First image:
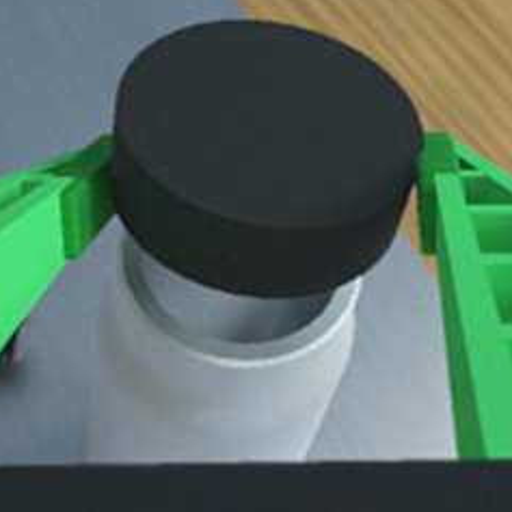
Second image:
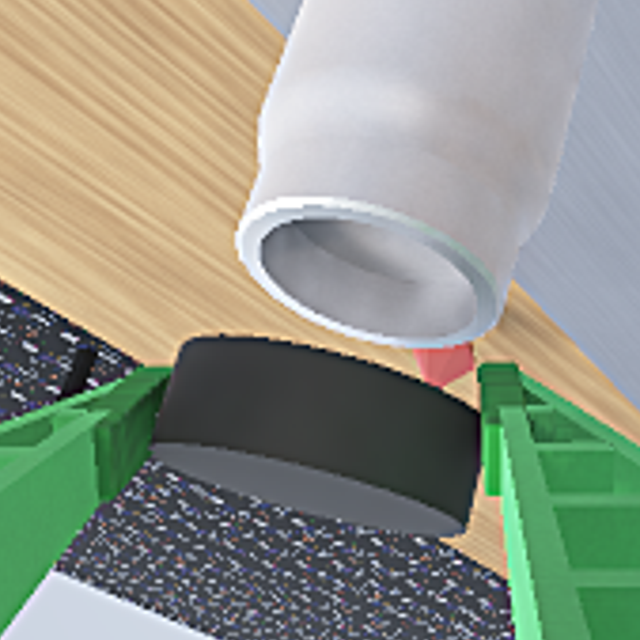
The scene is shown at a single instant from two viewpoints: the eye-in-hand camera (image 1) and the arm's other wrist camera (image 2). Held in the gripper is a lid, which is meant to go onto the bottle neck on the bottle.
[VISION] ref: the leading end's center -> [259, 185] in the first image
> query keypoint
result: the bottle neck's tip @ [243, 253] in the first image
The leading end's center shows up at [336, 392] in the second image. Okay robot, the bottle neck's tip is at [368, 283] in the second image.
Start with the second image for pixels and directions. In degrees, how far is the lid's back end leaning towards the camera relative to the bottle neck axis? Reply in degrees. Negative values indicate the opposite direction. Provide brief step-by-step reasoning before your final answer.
Leading end at [336, 392]
10 mm back along its center line: [318, 457]
If it were straight, that would be at [317, 453]
The difference has a component of 3.6 px away from the camera
At about 2.25 px/mm, that's 3.6 / 2.25 = 1.6 mm
Its back end leans asin(1.6 / 10) = 9° that way, so its leading end points towards the camera
So: -9
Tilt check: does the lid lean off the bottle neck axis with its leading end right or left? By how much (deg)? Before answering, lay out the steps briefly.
Leading end at [336, 392]
10 mm back along its center line: [318, 457]
If it were straight, that would be at [317, 453]
The difference has a component of 2.1 px right
At about 6.91 px/mm, that's 2.1 / 6.91 = 0.3 mm
Its back end leans asin(0.3 / 10) = 2° that way, so its leading end points left
So: 2 deg left
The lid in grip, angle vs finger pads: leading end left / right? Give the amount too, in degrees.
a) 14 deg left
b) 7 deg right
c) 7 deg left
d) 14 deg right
d
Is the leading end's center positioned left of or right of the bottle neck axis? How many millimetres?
0.3 mm right
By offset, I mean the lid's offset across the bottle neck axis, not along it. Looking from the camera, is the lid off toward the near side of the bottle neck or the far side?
Far side
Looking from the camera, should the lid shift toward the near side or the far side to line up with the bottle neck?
Near side
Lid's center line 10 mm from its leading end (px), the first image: [269, 140]
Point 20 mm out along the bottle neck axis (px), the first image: [259, 187]
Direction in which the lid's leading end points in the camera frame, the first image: [-0.25, 0.73, 0.64]
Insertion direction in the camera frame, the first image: [-0.25, 0.61, 0.75]
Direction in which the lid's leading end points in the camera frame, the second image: [0.23, -0.94, 0.27]
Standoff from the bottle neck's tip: 18.3 mm
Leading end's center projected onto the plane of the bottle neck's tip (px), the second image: [368, 288]
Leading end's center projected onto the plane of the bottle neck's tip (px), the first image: [244, 245]
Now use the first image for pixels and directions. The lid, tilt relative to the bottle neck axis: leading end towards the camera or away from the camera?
Towards
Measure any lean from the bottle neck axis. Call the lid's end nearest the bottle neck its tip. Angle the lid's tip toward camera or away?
away
